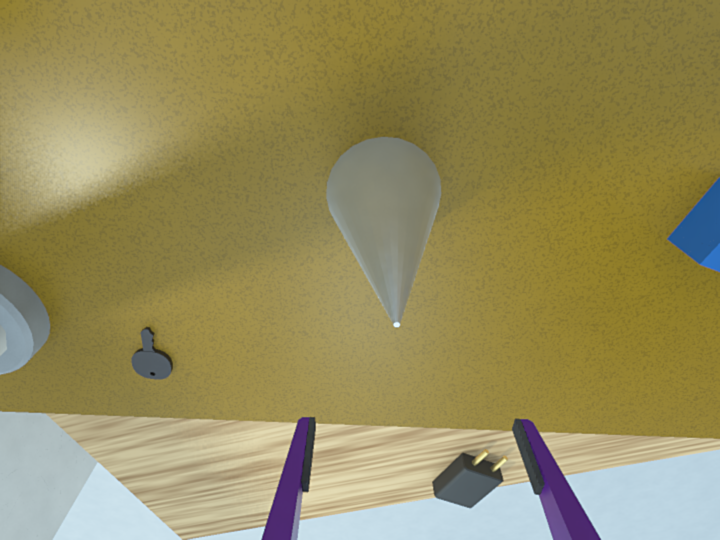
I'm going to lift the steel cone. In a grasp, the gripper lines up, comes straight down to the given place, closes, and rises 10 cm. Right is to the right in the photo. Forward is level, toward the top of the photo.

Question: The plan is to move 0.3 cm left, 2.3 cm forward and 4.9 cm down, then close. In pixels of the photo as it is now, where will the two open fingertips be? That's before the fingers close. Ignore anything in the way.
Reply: (317, 268) and (476, 269)

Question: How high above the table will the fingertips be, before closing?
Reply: 9.1 cm

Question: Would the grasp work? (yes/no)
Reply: no
